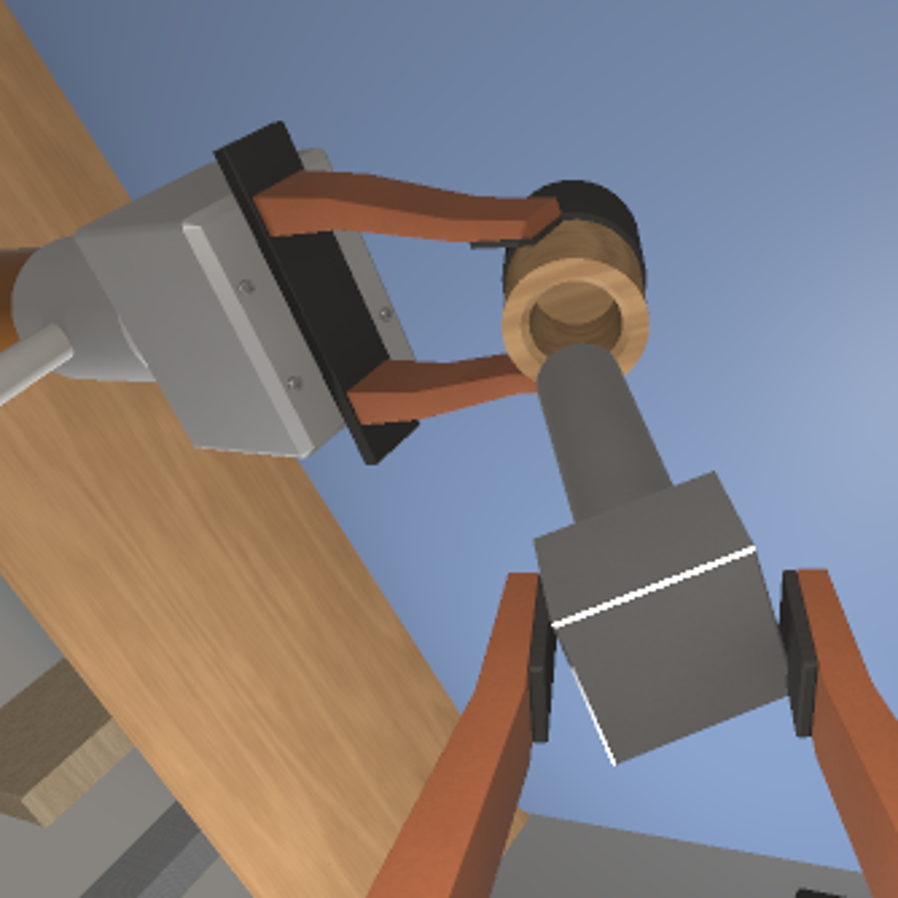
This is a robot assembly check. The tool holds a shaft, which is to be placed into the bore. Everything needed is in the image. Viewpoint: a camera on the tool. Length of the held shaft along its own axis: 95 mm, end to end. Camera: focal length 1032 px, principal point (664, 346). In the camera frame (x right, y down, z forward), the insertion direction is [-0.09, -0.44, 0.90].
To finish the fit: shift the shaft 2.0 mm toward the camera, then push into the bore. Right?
Not yet. Swing the shaft's tail end 9° left, pivoting on its leading end. Then make that move, and guide it straight in.
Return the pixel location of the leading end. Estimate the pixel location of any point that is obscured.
(577, 378)
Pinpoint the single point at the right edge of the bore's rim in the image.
(623, 326)
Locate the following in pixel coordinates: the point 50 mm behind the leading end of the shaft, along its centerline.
(621, 497)
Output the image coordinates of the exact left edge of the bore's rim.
(528, 328)
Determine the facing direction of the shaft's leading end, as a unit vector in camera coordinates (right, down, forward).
[-0.24, -0.42, 0.87]
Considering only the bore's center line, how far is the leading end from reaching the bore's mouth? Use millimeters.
23.8 mm
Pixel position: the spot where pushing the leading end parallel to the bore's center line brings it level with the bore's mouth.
(576, 334)
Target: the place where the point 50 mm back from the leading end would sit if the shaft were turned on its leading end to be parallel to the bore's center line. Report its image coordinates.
(581, 501)
